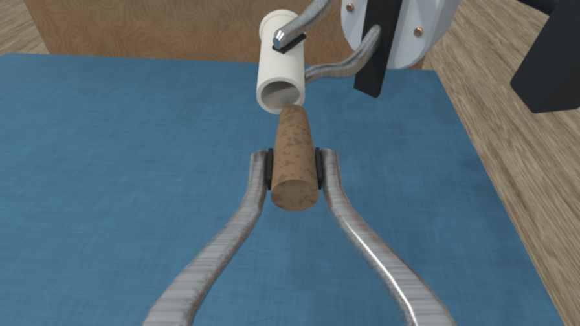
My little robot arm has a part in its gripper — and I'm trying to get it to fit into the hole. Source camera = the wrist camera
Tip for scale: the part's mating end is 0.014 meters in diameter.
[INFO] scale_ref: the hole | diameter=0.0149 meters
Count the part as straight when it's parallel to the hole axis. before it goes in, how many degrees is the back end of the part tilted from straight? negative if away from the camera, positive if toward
+8°

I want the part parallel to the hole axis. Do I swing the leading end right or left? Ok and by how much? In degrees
0°

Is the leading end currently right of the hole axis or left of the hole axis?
right

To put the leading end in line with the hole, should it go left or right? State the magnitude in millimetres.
5 mm left

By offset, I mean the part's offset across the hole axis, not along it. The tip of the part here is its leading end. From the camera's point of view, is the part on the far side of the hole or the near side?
The far side

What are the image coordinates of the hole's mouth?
[280, 96]

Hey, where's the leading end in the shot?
[293, 115]

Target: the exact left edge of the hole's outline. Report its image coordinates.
[260, 96]

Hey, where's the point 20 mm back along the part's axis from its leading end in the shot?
[294, 149]

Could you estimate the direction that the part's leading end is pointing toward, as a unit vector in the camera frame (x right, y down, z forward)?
[0.00, -0.69, 0.72]

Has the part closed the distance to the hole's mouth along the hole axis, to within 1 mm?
yes

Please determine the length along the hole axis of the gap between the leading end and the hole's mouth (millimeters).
1

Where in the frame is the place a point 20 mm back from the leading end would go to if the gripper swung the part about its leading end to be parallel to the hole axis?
[293, 155]

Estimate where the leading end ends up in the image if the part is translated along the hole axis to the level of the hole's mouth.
[293, 114]
